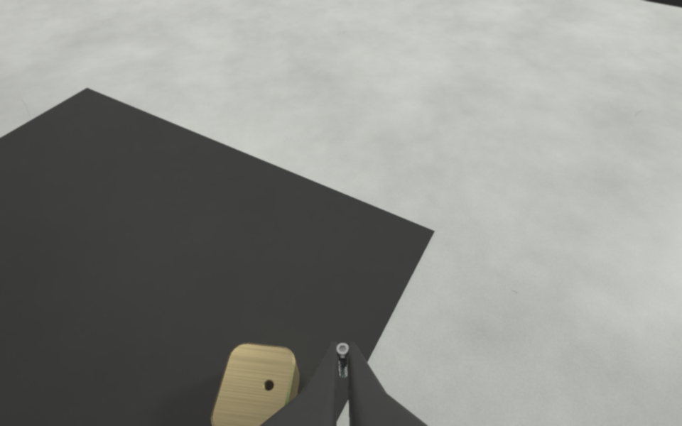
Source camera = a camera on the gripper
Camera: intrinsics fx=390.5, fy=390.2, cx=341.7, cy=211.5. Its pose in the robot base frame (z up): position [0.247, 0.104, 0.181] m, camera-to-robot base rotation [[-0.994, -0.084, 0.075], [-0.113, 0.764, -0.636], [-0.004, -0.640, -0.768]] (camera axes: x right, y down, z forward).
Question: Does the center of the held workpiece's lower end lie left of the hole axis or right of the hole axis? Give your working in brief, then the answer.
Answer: Bottom at (343, 374), hole at (268, 385)
Gap along the axis ≈ 5.0 mm
Pushed straight in, it lands at (343, 378)
Its miss has a component of 74.2 px right
Scale that way ≈ 2.61 px/mm
Offset = 74.2 / 2.61 = 28.4 mm
=> Right
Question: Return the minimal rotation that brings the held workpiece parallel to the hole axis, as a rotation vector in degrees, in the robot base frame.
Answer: [-6, -1, 0]
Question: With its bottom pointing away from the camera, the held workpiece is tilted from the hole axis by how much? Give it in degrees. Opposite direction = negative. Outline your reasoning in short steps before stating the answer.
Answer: If it were straight, the held workpiece would be seen about 17° from end-on
It's seen about 23° from end-on
Its top leans 23 - 17 = 6° away from the camera, so its bottom points towards the camera
=> -6
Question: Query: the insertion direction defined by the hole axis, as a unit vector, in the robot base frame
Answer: [0.00, 0.00, -1.00]
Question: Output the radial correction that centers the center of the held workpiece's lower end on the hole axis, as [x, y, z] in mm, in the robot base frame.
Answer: [28.6, 5.8, 0.0]
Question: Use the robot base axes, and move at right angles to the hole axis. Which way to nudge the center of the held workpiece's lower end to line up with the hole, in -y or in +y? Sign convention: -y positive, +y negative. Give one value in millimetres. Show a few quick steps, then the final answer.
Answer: Move right ≈ -28.5 mm, along [-0.91, -0.40, 0.00]
Move away from the camera ≈ 6.3 mm, along [0.40, -0.91, 0.00]
y: -28.5 × -0.4 + 6.3 × -0.91 = 5.7 mm
=> -5.7
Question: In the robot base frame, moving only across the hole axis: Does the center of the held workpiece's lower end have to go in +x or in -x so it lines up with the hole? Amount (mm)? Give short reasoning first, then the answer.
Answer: Move right ≈ -28.5 mm, along [-0.91, -0.40, 0.00]
Move away from the camera ≈ 6.3 mm, along [0.40, -0.91, 0.00]
x: -28.5 × -0.91 + 6.3 × 0.4 = 28.5 mm
=> 28.5 mm +x
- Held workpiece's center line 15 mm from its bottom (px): (342, 356)
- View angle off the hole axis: 19 deg
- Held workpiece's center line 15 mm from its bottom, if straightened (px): (343, 360)
